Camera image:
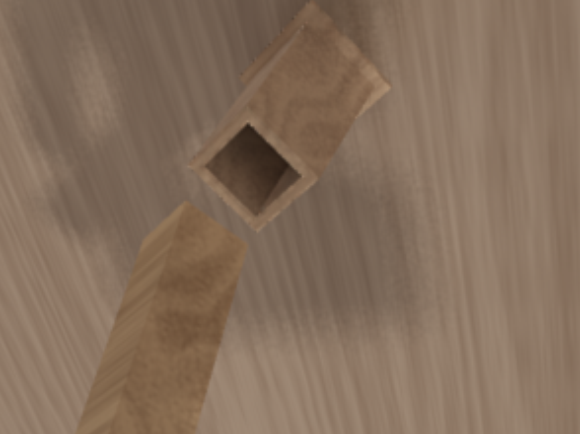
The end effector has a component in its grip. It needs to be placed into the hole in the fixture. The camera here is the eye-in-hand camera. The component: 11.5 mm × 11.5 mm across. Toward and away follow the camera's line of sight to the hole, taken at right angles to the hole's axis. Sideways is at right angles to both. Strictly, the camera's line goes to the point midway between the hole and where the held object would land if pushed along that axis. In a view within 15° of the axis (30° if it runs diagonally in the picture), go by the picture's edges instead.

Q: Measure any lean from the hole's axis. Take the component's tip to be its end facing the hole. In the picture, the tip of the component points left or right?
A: left

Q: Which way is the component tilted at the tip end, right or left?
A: Left

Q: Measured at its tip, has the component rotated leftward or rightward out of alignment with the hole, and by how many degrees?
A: Leftward, 13°

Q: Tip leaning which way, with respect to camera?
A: Toward the camera.

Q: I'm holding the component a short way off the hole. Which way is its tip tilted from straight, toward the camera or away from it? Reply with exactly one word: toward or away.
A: toward

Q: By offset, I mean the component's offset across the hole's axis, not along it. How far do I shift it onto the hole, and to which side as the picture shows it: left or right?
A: 1 mm to the right

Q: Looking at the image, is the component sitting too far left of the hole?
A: Yes
